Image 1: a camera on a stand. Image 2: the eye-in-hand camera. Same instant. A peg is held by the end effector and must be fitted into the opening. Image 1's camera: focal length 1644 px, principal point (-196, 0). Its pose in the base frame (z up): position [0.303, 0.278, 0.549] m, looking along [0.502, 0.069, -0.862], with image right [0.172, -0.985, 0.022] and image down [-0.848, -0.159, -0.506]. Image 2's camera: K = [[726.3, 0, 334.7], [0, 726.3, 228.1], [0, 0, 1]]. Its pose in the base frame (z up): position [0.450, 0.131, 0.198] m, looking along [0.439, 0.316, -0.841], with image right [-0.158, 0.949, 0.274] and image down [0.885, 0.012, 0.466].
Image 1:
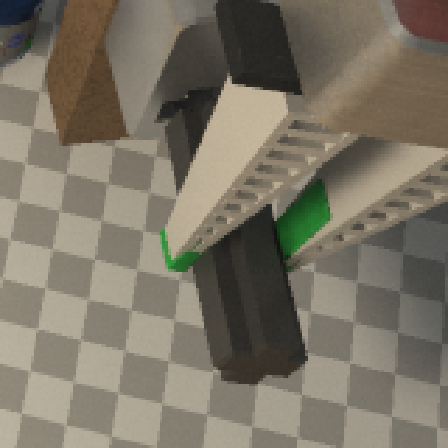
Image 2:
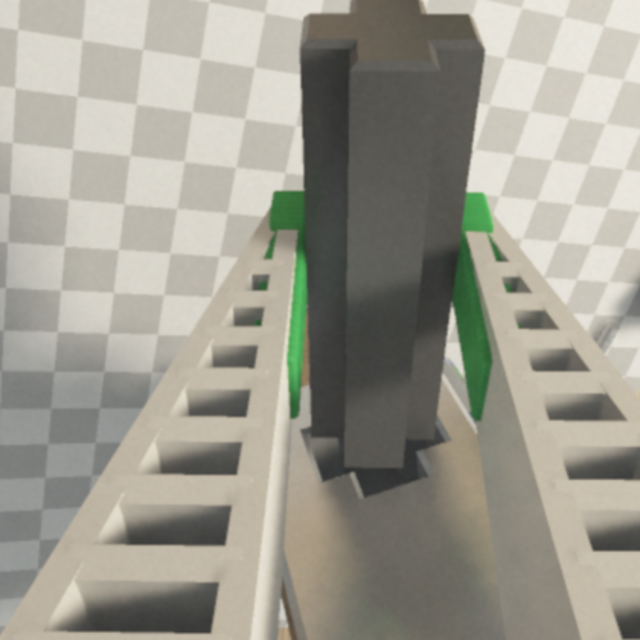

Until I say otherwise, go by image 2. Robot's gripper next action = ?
Swing the peg's back end 7° to the left and 7° further from the camera, pivoting on its tip. Turn it 17° anticlockwise, as seen from its back end. Then push it straight in.
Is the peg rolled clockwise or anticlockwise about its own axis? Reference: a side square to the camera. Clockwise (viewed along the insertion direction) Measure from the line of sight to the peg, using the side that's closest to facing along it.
Anticlockwise
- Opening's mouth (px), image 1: (202, 108)
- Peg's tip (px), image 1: (206, 121)
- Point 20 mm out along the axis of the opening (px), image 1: (219, 166)
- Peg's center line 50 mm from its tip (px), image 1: (238, 264)
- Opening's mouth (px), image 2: (374, 434)
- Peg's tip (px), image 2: (371, 419)
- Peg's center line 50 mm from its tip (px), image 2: (381, 219)
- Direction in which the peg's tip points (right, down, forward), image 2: [0.00, 0.80, 0.60]
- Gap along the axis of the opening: 4.6 mm
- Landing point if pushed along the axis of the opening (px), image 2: (373, 435)
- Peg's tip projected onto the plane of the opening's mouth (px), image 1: (202, 107)
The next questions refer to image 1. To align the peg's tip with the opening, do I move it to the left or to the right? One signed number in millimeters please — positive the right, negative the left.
-0.1
